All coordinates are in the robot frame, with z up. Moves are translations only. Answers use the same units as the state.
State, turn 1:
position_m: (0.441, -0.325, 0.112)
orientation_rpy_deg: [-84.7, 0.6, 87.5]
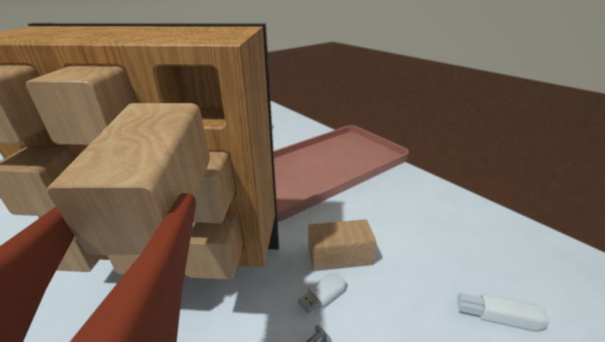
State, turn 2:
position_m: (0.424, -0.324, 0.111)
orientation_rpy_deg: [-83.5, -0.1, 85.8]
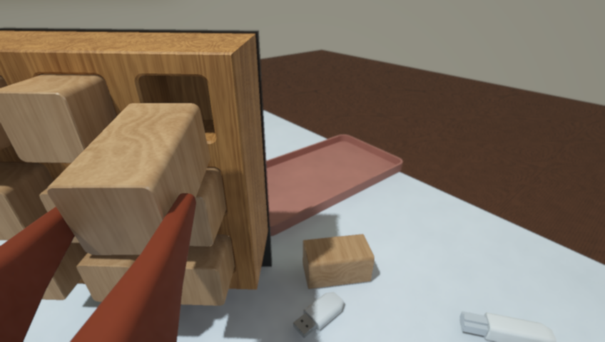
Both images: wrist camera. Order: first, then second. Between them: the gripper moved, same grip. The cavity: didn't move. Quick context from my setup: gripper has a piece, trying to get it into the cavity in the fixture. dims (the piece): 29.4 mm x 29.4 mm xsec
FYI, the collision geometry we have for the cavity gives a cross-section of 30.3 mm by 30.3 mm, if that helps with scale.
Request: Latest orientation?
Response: [-83.5, -0.1, 85.8]
